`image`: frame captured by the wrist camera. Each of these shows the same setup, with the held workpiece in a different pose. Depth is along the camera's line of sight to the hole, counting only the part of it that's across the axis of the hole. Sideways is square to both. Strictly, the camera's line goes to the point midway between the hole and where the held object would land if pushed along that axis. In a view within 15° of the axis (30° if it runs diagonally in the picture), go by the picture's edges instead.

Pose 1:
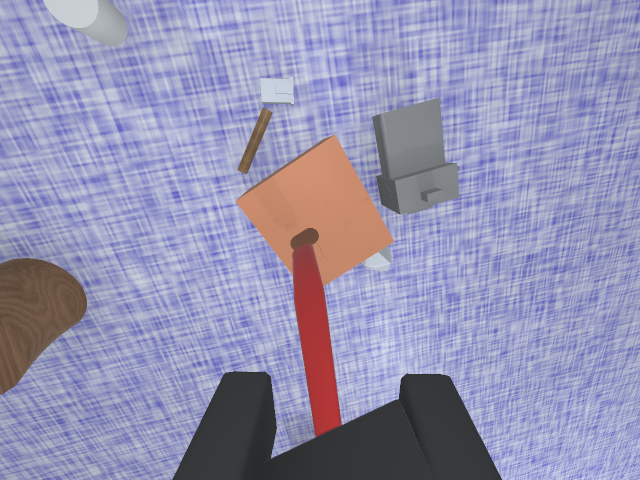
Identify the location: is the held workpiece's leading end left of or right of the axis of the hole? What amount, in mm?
Left, 2.1 mm
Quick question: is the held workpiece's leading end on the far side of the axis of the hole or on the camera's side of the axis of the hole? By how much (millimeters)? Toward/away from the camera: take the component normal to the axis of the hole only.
Far side, 2.1 mm
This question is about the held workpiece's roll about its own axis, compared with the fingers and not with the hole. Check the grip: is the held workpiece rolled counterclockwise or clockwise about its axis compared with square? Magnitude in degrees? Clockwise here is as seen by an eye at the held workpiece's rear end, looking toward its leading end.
Counterclockwise, 24°
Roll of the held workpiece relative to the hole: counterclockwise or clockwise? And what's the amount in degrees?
Clockwise, 7°
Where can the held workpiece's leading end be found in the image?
(302, 248)
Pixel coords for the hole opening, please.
(304, 239)

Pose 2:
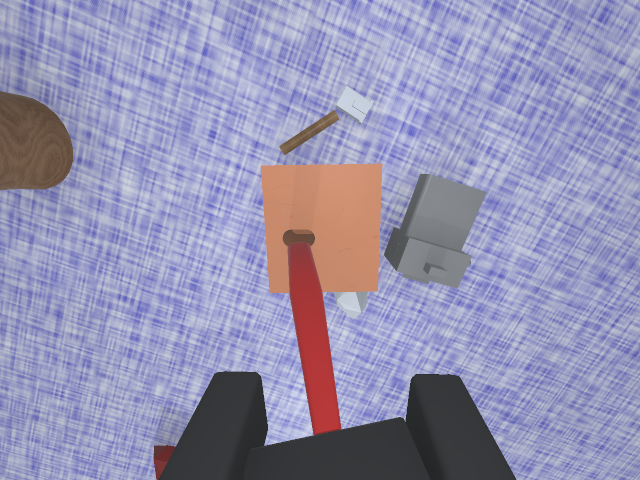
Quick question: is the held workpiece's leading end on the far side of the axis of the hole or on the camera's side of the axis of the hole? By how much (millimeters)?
Far side, 3.0 mm
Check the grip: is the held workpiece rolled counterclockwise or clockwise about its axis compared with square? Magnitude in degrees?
Counterclockwise, 3°
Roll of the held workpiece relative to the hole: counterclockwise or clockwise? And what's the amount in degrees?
Counterclockwise, 3°
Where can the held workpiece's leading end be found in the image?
(298, 244)
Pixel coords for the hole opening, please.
(298, 238)

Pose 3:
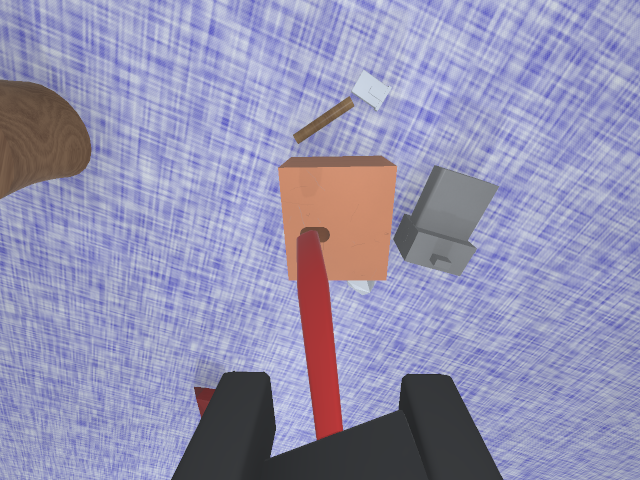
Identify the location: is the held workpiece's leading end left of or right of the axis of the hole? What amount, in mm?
Left, 4.4 mm
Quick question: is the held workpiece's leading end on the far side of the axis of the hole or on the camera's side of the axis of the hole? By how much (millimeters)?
Camera's side, 4.6 mm
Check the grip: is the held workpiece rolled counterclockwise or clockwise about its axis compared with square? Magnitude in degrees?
Counterclockwise, 22°
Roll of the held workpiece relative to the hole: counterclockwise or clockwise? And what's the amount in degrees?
Counterclockwise, 22°
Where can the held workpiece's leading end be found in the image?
(306, 234)
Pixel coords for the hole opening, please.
(314, 234)

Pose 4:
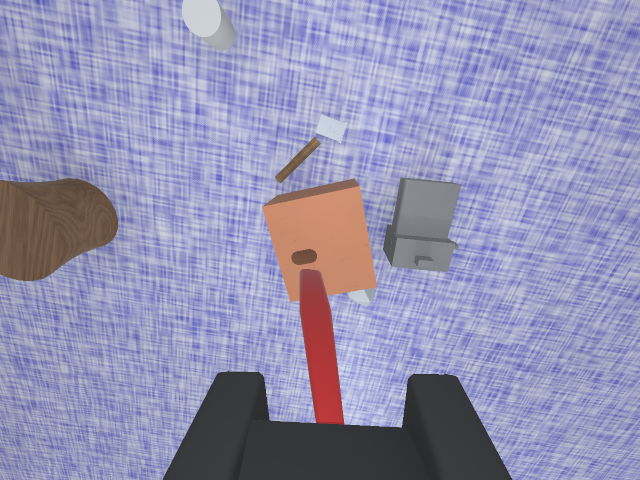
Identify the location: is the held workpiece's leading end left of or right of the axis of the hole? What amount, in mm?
Right, 5.8 mm
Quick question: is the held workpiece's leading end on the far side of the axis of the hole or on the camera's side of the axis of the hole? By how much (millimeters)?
Camera's side, 4.1 mm
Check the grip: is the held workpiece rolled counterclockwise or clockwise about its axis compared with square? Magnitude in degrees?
Clockwise, 10°
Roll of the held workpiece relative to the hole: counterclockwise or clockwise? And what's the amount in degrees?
Clockwise, 22°
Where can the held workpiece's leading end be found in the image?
(310, 271)
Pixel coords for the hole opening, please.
(304, 257)
